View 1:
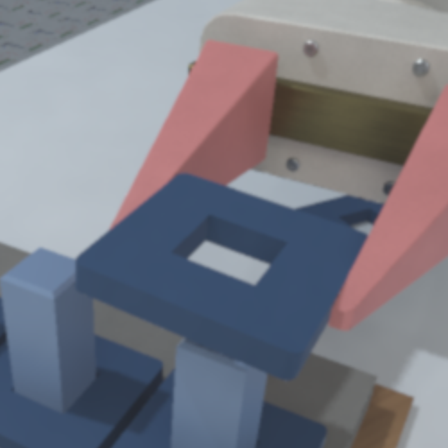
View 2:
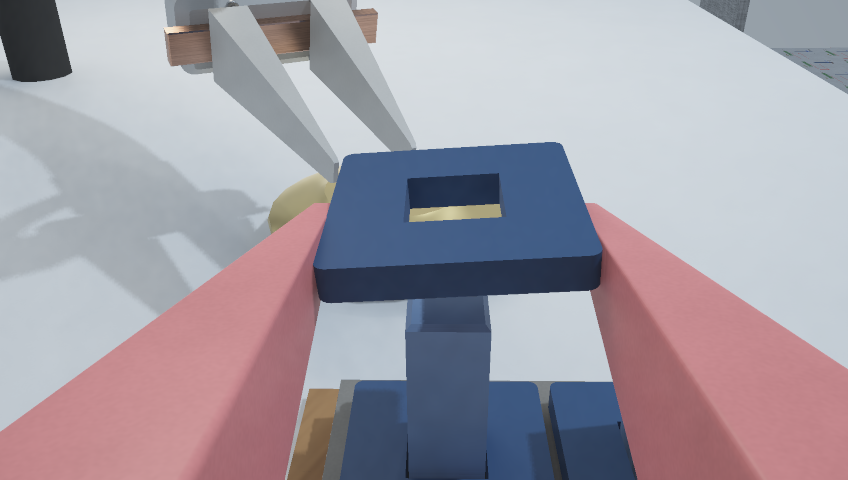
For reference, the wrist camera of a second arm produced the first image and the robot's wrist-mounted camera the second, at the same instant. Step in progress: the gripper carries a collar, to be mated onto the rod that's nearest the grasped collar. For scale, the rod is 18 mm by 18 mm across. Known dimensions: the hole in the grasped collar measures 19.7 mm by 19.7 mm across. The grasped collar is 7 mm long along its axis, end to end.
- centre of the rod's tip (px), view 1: [226, 334]
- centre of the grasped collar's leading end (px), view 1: [225, 274]
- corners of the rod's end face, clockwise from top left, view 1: [211, 306], [268, 326], [243, 364], [183, 341]
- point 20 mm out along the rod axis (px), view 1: [234, 266]
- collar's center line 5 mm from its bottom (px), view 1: [229, 256]
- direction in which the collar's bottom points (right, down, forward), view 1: [-0.08, 0.80, 0.60]
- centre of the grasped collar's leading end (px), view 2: [455, 228]
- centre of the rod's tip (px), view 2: [447, 303]
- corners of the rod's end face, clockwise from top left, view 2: [413, 284], [481, 284], [485, 324], [411, 323]
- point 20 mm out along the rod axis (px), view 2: [448, 221]
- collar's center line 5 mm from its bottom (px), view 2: [454, 206]
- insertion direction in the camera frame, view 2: [0.01, 0.88, 0.48]
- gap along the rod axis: 18 mm
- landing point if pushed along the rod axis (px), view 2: [454, 300]
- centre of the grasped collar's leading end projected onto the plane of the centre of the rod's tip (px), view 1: [219, 334]

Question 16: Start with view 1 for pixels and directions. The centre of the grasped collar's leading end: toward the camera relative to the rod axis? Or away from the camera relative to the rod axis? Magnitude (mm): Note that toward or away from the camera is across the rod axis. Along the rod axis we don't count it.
toward, 1 mm

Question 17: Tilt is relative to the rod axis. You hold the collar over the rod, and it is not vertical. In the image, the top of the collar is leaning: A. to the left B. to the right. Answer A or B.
B

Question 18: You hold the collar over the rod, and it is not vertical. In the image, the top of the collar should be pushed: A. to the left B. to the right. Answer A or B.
A

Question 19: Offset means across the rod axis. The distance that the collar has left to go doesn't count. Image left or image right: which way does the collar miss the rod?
Image left

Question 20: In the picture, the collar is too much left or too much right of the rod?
Too much left
